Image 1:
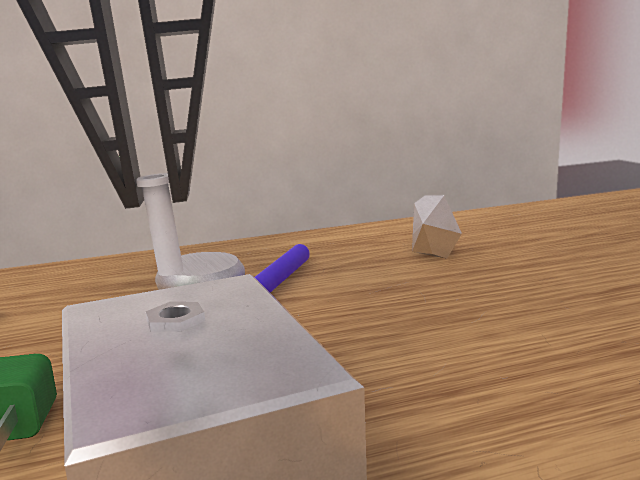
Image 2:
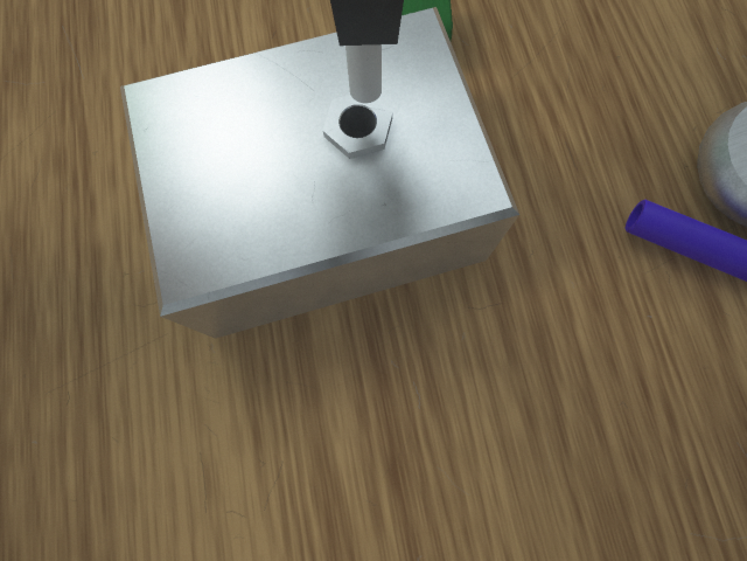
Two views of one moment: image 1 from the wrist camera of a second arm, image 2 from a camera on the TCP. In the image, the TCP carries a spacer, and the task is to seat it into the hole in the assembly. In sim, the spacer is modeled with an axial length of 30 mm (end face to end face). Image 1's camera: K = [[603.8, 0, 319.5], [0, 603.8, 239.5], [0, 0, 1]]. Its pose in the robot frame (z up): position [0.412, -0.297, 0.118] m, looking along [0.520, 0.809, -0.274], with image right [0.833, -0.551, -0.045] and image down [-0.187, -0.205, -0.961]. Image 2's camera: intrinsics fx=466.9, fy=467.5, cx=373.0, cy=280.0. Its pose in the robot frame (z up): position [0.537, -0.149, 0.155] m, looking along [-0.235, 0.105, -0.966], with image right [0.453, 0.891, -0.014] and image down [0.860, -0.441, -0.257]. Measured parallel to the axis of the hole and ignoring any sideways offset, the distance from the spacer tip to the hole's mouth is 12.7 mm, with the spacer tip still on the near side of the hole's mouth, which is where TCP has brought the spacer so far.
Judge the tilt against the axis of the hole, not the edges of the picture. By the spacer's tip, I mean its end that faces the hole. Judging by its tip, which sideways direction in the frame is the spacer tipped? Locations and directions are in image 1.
Right
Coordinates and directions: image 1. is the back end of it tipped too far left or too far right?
left
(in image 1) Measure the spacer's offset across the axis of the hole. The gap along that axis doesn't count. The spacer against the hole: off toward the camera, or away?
away
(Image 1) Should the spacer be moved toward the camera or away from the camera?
toward the camera
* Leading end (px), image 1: (171, 271)
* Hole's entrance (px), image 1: (174, 311)
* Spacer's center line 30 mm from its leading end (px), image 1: (153, 178)
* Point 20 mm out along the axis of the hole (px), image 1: (167, 251)
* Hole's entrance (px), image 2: (357, 121)
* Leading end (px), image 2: (365, 89)
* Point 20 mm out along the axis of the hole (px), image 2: (353, 69)
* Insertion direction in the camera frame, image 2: [0.01, 0.26, 0.97]
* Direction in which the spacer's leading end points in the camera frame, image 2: [0.02, 0.32, 0.95]
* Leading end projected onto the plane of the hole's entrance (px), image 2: (367, 120)
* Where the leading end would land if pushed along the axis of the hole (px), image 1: (175, 308)
